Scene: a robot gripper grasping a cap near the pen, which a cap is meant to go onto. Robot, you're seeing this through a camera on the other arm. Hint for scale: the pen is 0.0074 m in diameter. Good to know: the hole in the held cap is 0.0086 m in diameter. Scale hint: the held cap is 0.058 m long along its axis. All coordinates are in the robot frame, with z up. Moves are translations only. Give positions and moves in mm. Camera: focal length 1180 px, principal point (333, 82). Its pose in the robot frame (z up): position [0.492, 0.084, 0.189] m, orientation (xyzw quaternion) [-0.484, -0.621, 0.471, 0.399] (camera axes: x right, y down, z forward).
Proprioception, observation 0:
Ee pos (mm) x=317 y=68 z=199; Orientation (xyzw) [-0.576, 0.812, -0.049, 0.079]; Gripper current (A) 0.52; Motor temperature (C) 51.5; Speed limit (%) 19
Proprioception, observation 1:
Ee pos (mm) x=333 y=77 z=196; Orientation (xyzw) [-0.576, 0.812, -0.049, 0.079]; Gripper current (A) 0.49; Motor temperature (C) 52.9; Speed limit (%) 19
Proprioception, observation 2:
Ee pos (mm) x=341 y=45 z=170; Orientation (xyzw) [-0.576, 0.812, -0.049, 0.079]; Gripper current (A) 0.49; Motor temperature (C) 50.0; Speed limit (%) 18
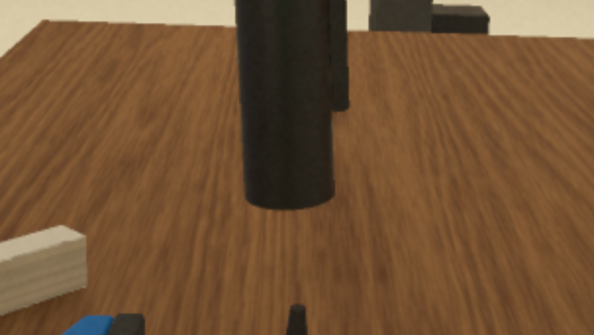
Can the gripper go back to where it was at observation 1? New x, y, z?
x=333 y=77 z=196
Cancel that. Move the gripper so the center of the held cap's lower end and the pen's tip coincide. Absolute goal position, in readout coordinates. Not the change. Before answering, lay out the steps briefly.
Now at x=341 y=45 z=170
Move by x=0 y=2 z=-16
x: 341 + 0 = 341
y: 45 + 2 = 47
z: 170 - 16 = 154
=> x=341 y=47 z=154
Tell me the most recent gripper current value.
0.49 A
